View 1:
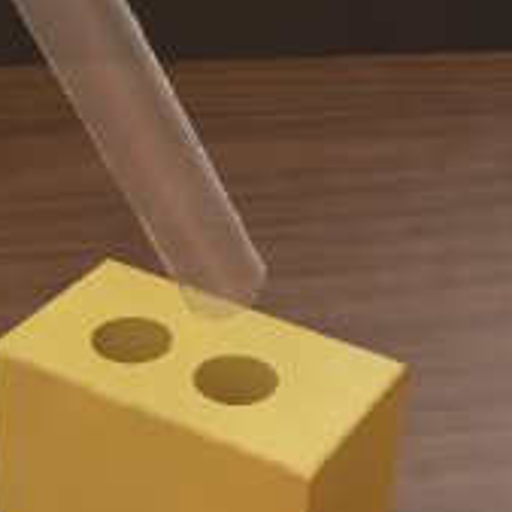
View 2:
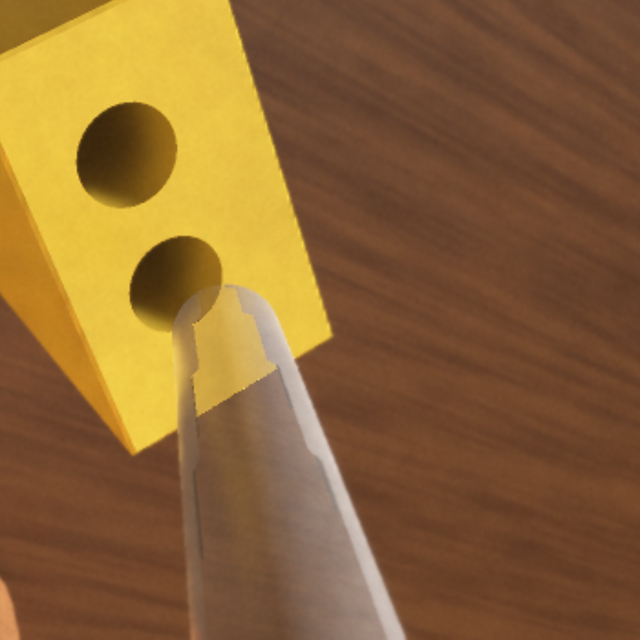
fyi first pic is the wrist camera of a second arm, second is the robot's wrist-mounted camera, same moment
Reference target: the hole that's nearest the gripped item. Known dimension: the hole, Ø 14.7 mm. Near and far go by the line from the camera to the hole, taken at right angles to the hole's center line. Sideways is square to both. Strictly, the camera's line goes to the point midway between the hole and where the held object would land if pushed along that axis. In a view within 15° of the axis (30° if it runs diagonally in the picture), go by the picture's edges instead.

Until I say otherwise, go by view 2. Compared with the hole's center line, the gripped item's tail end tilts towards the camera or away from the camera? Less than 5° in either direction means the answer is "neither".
towards

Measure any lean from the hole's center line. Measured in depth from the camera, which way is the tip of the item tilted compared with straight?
Away from the camera

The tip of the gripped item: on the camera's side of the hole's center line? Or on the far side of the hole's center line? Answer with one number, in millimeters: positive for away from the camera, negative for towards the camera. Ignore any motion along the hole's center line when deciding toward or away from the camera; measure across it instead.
-1.7

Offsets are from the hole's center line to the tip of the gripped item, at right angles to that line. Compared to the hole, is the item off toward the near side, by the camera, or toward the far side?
Toward the near side, 1.7 mm.
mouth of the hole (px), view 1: (235, 379)
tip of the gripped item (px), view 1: (229, 291)
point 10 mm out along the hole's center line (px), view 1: (237, 330)
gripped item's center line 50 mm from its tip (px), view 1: (94, 45)
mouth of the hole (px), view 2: (176, 284)
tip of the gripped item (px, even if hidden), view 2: (225, 334)
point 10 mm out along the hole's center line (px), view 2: (209, 311)
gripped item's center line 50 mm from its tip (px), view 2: (265, 511)
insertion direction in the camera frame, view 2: [-0.40, -0.31, 0.86]
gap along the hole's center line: 18.1 mm
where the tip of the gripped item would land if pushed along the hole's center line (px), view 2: (165, 283)
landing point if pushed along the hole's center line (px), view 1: (225, 381)

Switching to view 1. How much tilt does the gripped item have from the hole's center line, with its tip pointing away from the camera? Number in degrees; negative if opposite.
9

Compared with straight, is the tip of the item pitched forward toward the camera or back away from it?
The tip is pitched back away from the camera.
